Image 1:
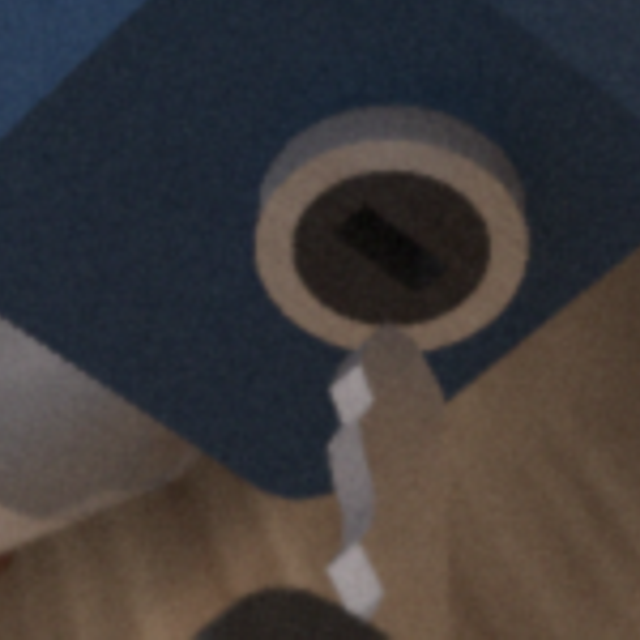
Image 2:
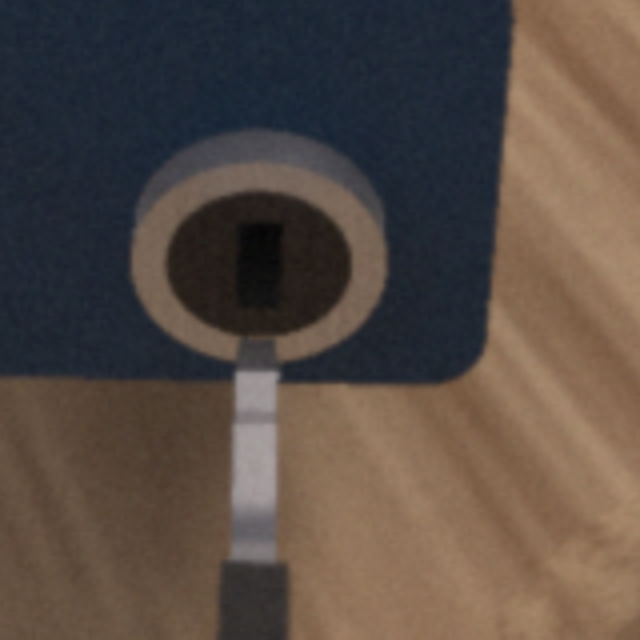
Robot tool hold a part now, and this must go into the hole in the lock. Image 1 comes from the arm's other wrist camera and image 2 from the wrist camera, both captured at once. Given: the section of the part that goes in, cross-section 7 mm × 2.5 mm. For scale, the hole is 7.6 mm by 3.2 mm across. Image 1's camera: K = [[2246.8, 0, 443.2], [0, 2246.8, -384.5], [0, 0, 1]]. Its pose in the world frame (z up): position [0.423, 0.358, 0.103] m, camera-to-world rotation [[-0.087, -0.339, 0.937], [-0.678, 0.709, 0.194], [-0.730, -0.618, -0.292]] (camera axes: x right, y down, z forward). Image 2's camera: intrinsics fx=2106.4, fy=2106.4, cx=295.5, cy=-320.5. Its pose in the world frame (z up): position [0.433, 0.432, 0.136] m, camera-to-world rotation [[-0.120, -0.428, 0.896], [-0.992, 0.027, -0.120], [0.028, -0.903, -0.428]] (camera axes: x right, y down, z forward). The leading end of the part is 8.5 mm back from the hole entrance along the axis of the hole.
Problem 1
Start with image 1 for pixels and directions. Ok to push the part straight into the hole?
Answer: Yes. It's lined up and straight, so slide it straight in.
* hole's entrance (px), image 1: (391, 249)
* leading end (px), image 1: (386, 341)
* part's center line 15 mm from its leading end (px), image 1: (385, 537)
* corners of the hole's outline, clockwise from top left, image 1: (331, 232), (364, 203), (450, 267), (417, 294)
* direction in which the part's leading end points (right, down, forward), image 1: [-0.02, -0.43, 0.90]
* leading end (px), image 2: (256, 351)
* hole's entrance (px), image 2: (259, 265)
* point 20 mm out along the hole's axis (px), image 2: (253, 490)
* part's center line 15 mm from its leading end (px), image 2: (253, 537)
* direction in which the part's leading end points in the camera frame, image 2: [0.00, -0.44, 0.90]
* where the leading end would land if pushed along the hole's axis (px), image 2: (259, 263)
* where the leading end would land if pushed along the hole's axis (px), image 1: (389, 248)
